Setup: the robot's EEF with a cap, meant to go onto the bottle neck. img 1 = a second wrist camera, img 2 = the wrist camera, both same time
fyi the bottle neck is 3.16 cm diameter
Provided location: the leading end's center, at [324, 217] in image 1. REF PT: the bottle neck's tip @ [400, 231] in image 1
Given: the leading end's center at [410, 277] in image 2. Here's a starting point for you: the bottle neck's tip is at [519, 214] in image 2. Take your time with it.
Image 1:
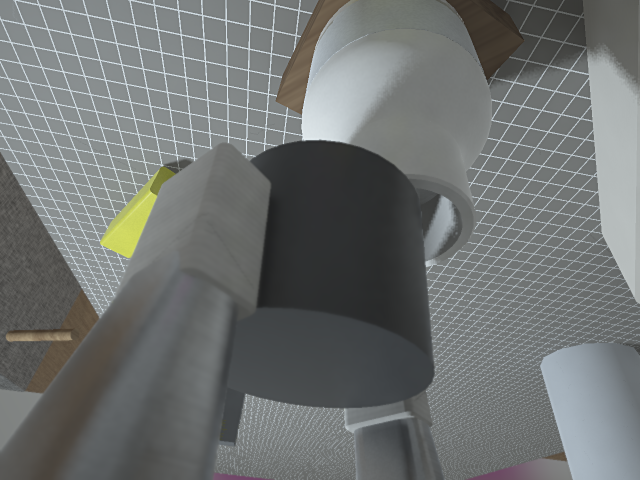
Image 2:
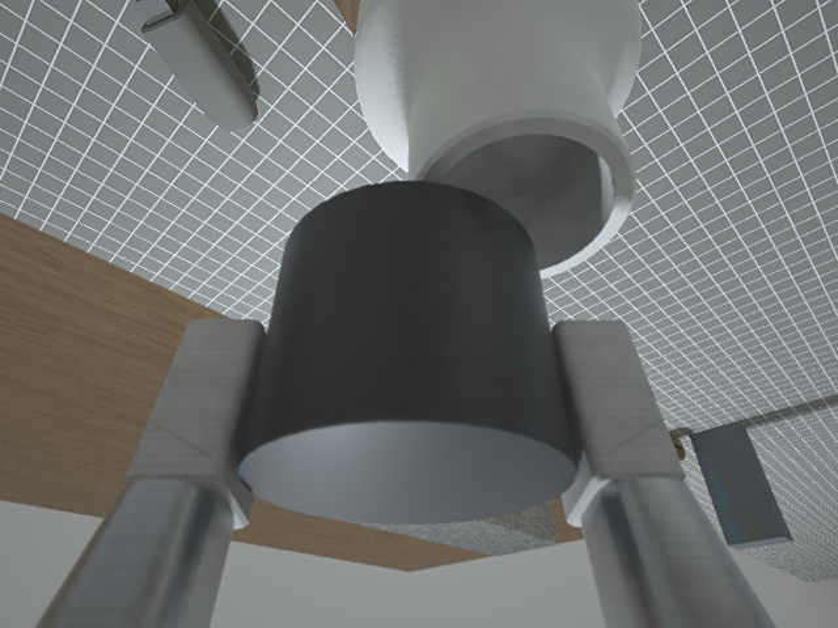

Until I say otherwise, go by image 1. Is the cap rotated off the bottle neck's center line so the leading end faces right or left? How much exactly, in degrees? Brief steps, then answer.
Leading end at [324, 217]
30 mm back along its center line: [304, 363]
If it were straight, that would be at [309, 362]
The difference has a component of 5.0 px left
At about 6.56 px/mm, that's 5.0 / 6.56 = 0.8 mm
Its rear end leans asin(0.8 / 30) = 2° that way, so its leading end points right
Final answer: Right, 2°
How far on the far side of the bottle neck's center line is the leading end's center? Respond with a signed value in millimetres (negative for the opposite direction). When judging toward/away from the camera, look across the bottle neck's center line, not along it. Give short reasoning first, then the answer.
Image 1: leading end at [324, 217], bottle neck at [400, 231]
Image 2: leading end at [410, 277], bottle neck at [519, 214]
Let g be the gap along the axis, d the offset away from image 1's camera, and s the offset to the right in image 1
s ≈ -15.8 mm
In image 1 it looks -4.0 mm out along the axis: 0.76 g + 0.65 d + 0.08 s = -4.0
In image 2 it looks -17.5 mm across the axis (right is positive): 0.66 d + 0.75 s = -17.5
Solving: g = 3.7 mm, d = -8.6 mm
Final answer: -8.6
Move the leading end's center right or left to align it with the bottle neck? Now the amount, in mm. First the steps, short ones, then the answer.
Leading end at [324, 217], bottle neck at [400, 231]
Gap along the axis ≈ 3.8 mm
Pushed straight on, it lands at [325, 203]
Its miss has a component of 75.0 px left
Scale that way ≈ 4.73 px/mm
Offset = 75.0 / 4.73 = 15.9 mm
Final answer: Right, 15.9 mm
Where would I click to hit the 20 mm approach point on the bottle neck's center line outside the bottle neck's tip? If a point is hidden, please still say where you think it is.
[405, 312]
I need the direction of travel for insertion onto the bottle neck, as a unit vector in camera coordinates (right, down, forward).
[0.08, -0.77, 0.63]
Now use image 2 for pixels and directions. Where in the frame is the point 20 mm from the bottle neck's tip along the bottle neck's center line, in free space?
[541, 331]
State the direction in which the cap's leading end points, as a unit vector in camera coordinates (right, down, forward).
[0.00, -0.82, 0.58]
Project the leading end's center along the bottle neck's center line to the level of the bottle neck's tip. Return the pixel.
[410, 259]
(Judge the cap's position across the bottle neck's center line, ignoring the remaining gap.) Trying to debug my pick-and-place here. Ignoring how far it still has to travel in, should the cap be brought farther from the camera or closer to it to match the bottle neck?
Closer
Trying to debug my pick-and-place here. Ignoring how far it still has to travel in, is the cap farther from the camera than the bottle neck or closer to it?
Farther
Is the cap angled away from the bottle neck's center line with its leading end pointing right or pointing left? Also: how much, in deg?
Right, 1°
